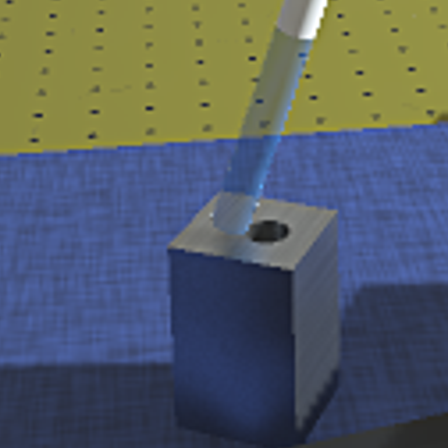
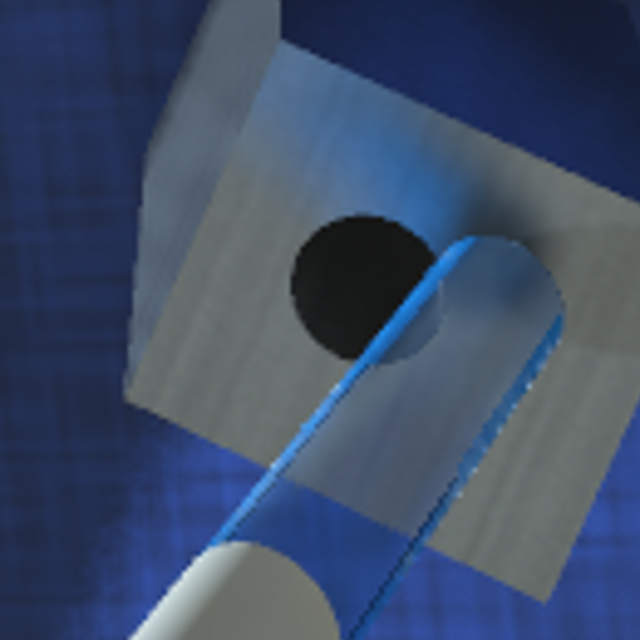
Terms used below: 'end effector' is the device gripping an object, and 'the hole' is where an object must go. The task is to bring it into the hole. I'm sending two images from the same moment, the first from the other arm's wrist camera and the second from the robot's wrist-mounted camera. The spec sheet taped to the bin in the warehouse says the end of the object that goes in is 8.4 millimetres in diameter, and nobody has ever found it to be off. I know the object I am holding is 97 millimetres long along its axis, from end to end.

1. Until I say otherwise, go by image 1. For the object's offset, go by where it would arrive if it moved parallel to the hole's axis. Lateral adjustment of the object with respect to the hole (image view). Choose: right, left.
Right
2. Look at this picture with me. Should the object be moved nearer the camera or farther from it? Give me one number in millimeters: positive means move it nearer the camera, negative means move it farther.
-1 mm
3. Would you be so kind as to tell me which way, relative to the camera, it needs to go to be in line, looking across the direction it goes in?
Away from the camera
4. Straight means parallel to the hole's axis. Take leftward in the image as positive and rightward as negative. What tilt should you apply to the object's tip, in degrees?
-18°
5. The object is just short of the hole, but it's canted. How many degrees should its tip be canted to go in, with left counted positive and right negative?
-18°
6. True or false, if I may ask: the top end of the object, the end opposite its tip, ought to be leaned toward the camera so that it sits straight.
False
